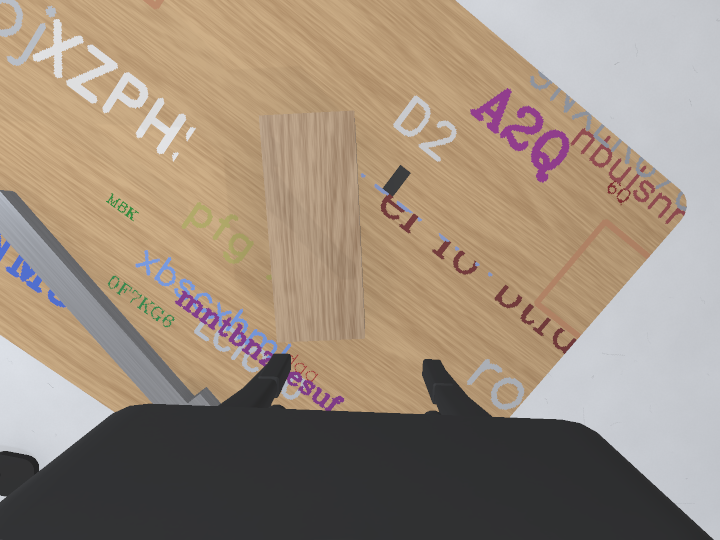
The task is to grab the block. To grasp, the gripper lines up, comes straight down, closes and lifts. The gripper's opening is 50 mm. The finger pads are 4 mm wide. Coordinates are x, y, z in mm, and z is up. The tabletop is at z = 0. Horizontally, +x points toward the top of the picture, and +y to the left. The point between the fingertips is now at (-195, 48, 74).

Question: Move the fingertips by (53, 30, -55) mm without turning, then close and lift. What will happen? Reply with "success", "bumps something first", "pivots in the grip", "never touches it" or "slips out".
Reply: bumps something first

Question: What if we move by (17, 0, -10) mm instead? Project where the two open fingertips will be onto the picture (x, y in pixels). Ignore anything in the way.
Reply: (294, 313) and (419, 318)

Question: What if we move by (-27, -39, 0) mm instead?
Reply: (391, 428) and (519, 433)
